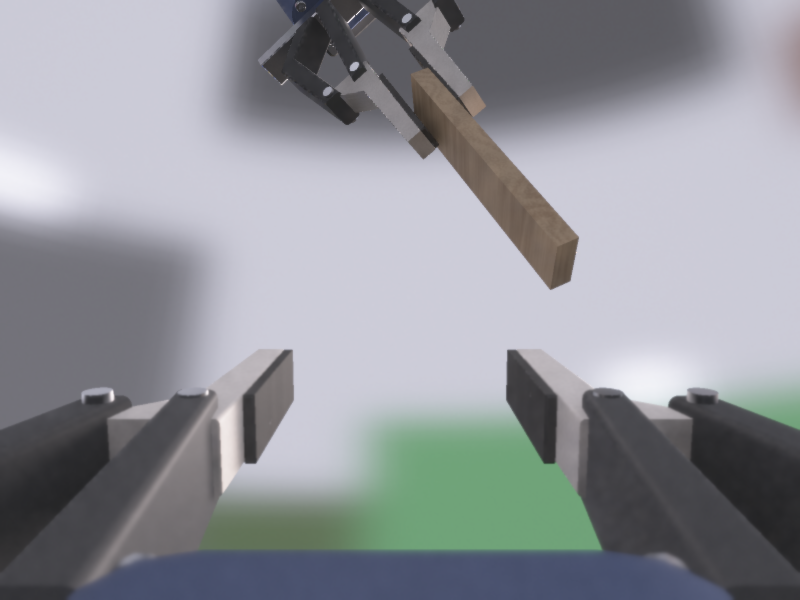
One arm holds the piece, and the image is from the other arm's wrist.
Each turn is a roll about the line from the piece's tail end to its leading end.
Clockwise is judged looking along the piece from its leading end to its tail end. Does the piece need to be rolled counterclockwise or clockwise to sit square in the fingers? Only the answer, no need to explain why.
counterclockwise

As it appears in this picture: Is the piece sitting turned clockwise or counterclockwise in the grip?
clockwise
